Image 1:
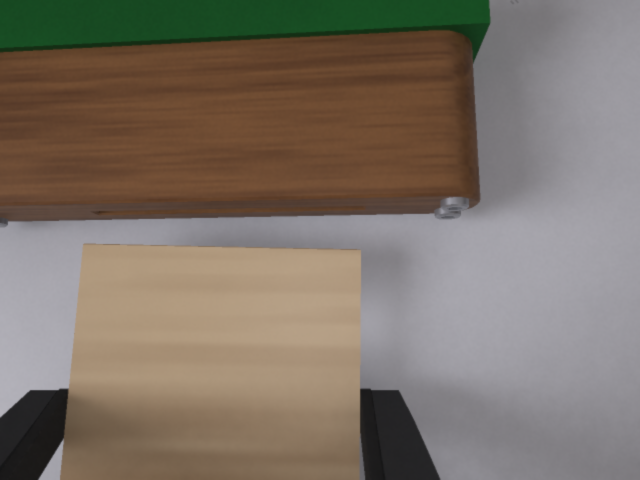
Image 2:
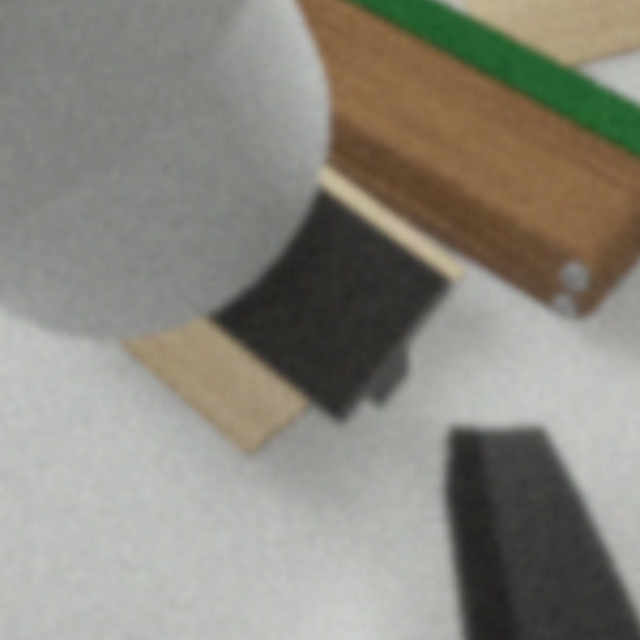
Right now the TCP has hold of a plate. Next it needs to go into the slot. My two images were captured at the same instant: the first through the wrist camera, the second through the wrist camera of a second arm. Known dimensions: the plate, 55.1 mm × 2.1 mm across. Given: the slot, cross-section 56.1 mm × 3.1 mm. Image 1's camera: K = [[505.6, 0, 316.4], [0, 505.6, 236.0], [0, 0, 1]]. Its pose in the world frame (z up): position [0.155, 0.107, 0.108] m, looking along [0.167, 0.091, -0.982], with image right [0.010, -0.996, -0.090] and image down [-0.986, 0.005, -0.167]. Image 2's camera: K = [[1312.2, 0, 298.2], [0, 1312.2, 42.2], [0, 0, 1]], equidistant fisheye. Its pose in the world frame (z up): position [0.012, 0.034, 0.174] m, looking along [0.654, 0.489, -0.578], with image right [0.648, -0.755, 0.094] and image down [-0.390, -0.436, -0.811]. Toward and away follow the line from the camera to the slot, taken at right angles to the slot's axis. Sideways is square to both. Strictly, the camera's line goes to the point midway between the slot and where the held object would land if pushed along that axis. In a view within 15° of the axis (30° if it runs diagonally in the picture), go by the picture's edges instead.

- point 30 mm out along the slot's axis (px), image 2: x=274, y=253
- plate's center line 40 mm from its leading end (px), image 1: x=211, y=458
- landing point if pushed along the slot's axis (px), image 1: x=224, y=209
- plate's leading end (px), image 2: x=351, y=189
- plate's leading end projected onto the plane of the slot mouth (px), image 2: x=376, y=170
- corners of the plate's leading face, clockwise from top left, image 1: x=84, y=243, x=359, y=249, x=358, y=250, x=89, y=244
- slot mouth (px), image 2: x=376, y=176
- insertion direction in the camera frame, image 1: [0.00, -0.99, 0.17]
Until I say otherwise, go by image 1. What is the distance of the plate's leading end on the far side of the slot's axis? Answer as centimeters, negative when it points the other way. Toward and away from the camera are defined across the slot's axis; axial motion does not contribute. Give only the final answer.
-0.14
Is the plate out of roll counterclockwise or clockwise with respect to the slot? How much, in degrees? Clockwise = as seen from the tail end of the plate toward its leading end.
clockwise, 5°
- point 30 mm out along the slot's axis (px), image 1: x=221, y=360
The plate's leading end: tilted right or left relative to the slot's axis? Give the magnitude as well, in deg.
right, 1°
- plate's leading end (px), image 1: x=222, y=247
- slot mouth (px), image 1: x=226, y=210
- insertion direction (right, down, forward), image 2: [0.64, -0.39, 0.66]
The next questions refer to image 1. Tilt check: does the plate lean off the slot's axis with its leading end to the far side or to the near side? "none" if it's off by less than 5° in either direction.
none
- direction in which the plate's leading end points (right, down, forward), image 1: [0.02, -0.99, 0.16]
